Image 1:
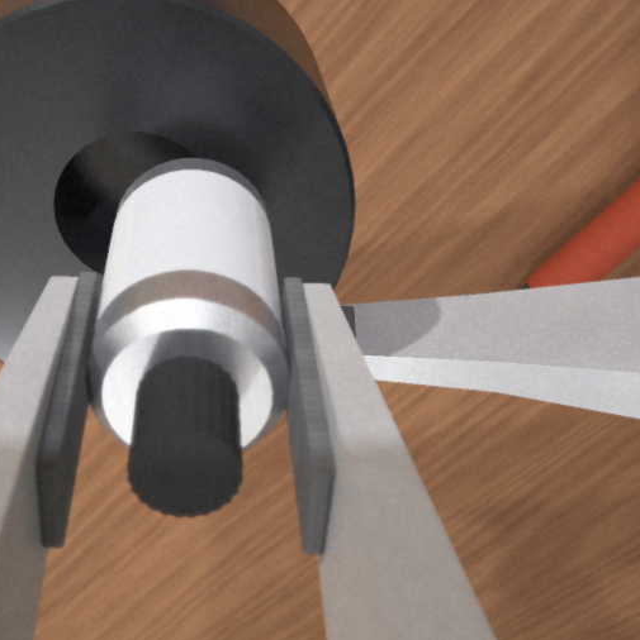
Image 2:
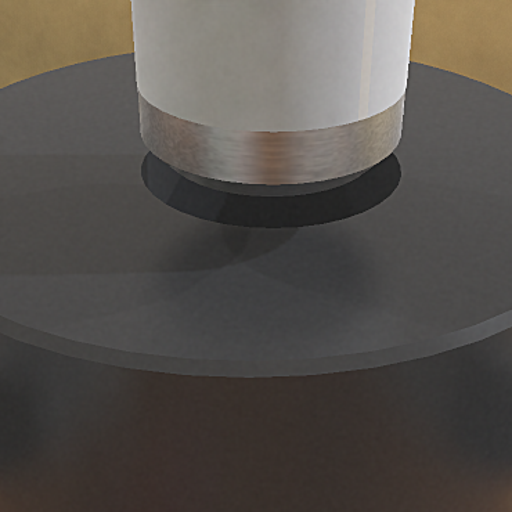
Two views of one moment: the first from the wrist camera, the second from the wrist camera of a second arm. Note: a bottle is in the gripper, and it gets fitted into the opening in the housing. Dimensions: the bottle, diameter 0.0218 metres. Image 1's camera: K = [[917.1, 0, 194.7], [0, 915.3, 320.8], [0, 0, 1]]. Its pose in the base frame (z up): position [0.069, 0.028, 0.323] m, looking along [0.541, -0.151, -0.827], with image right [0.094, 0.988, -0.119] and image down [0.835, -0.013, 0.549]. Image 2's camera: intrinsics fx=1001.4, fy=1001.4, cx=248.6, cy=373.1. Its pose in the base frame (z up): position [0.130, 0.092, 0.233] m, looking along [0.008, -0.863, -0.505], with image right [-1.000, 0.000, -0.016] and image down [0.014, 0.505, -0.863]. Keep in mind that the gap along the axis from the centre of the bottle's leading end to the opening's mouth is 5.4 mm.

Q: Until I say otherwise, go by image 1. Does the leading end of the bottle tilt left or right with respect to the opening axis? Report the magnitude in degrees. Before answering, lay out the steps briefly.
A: Leading end at (192, 224)
50 mm back along its center line: (185, 451)
If it were straight, that would be at (186, 451)
The difference has a component of 0.8 px left
At about 10.29 px/mm, that's 0.8 / 10.29 = 0.1 mm
Its back end leans asin(0.1 / 50) = 0° that way
So: 0 degrees
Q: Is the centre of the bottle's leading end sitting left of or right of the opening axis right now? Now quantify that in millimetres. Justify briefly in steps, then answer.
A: Leading end at (192, 224), opening at (136, 210)
Gap along the axis ≈ 5.4 mm
Pushed straight in, it lands at (192, 207)
Its miss has a component of 55.7 px right
Scale that way ≈ 6.74 px/mm
Offset = 55.7 / 6.74 = 8.3 mm
So: right, 8.3 mm
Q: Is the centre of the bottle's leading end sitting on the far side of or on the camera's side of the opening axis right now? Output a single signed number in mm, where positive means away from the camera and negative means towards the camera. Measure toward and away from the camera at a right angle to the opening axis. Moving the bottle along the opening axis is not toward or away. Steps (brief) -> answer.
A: Image 1: leading end at (192, 224), opening at (136, 210)
Image 2: leading end at (270, 149), opening at (270, 165)
Let g be the gap along the axis, d the offset away from image 1's camera, and s the offset to the right in image 1
s ≈ 8.3 mm
In image 1 it looks 0.6 mm out along the axis: 0.43 g + 0.9 d - 0.06 s = 0.6
In image 2 it looks 1.4 mm out along the axis: 0.91 g + 0.07 d - 0.42 s = 1.4
Solving: g = 5.5 mm, d = -1.4 mm
So: -1.4
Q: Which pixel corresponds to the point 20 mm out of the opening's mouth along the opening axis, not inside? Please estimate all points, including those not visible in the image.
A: (127, 276)
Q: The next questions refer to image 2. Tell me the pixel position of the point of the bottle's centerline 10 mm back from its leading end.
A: (271, 31)
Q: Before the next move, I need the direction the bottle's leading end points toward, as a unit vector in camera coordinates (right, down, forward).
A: [0.00, 0.80, 0.60]
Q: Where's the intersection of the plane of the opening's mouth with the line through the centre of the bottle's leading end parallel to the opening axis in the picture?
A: (269, 206)
